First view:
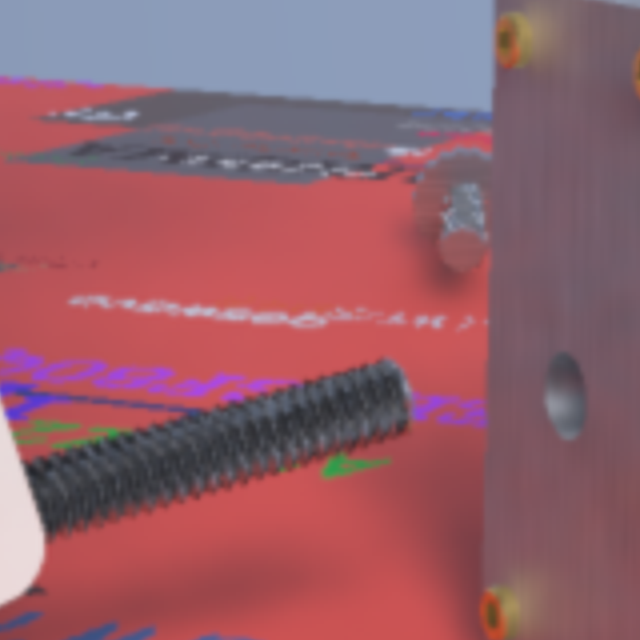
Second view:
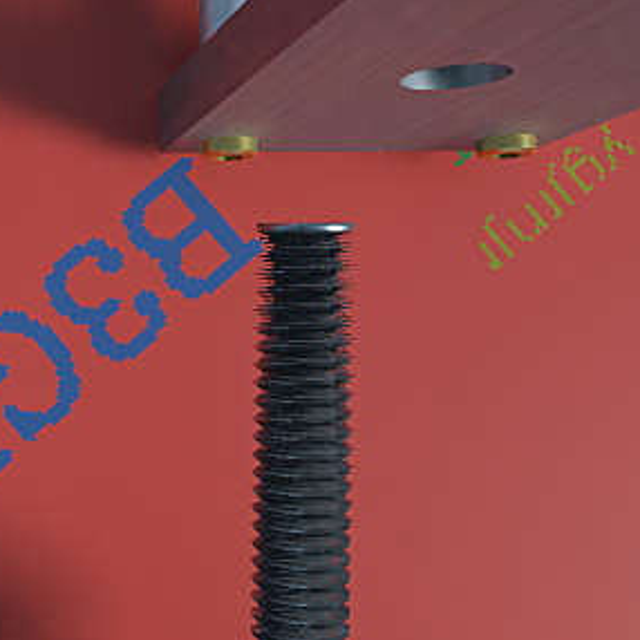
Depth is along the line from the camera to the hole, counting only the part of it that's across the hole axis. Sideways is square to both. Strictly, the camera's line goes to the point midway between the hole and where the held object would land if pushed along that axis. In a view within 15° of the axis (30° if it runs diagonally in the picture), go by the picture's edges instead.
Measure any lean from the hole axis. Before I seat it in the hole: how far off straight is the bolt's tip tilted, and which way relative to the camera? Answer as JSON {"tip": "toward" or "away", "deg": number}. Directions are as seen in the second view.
{"tip": "toward", "deg": 8.2}
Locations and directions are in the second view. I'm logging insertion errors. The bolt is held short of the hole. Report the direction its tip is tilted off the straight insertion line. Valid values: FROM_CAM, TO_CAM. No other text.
TO_CAM
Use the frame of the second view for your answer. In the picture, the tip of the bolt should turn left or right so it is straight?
left
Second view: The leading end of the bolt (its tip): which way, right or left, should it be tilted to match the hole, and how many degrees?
Left, 3.2°
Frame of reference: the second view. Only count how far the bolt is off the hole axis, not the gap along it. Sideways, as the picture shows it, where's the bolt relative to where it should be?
Too far left
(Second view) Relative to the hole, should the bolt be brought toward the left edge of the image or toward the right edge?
It should be brought toward the right edge.
